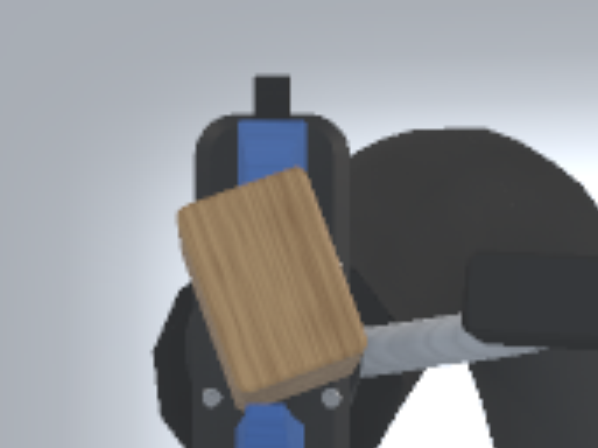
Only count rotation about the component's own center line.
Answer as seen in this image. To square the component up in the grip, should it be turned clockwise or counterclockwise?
Clockwise

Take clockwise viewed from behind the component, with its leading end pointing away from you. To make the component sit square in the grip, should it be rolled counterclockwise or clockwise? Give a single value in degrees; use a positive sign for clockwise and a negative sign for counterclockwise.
-20
